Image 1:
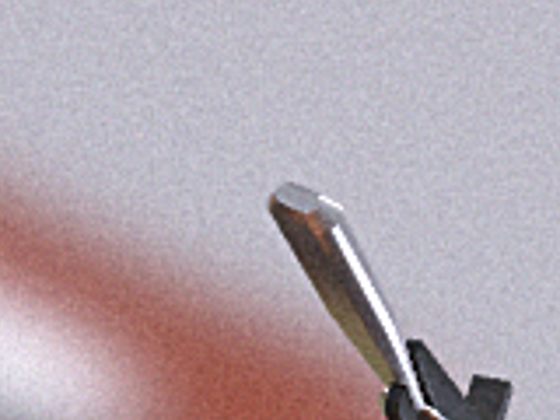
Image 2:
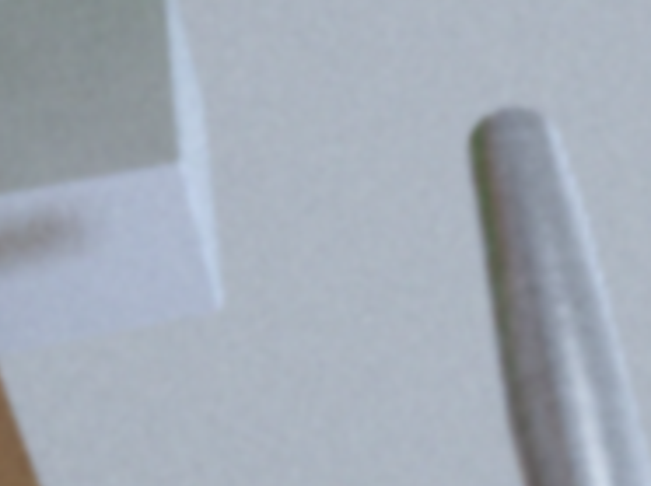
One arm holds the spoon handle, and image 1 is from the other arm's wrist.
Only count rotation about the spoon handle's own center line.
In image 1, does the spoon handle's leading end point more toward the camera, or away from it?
Toward

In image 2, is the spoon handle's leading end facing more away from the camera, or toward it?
Away

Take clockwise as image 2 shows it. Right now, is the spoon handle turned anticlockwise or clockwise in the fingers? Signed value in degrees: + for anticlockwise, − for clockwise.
15.7

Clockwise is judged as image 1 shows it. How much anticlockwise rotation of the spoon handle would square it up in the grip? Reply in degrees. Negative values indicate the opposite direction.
15.7
